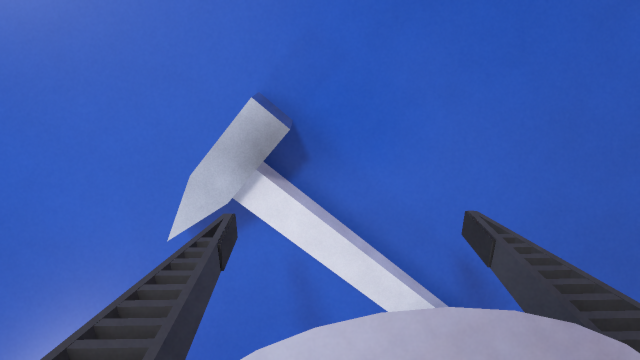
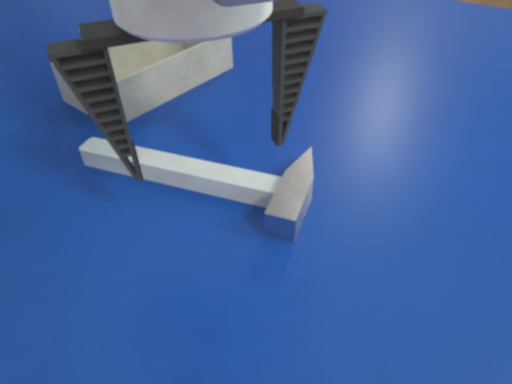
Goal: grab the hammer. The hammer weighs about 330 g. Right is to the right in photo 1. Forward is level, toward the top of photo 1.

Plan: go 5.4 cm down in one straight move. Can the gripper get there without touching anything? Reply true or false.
false
